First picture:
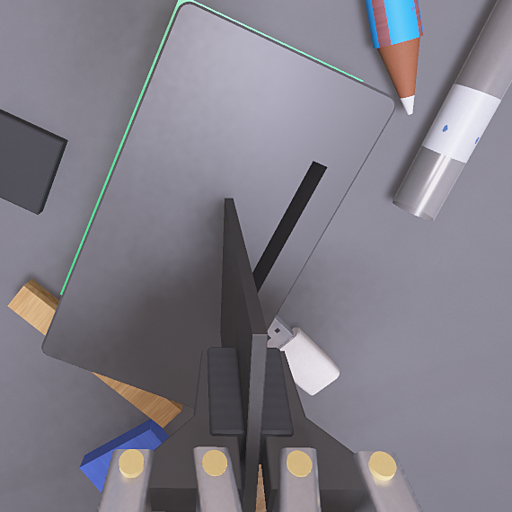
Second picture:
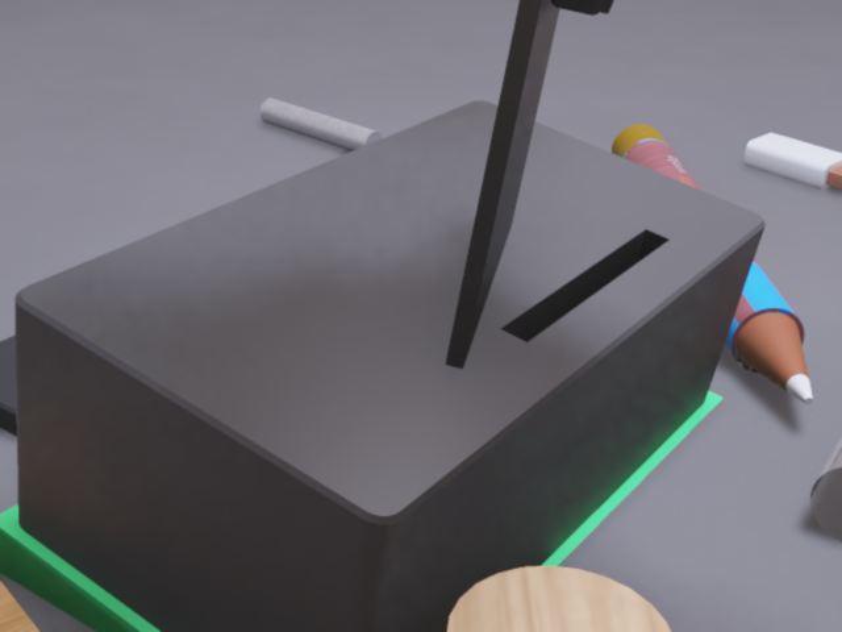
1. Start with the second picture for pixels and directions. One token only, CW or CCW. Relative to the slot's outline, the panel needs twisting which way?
CW

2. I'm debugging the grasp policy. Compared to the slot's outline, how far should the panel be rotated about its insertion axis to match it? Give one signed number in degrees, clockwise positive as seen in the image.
23°

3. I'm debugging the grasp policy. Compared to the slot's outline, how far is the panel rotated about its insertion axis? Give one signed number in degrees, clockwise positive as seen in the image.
-23°

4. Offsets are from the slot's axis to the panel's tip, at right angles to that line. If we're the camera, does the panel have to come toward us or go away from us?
away from us

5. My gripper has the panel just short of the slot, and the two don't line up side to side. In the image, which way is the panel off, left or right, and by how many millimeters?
Left, 17.2 mm
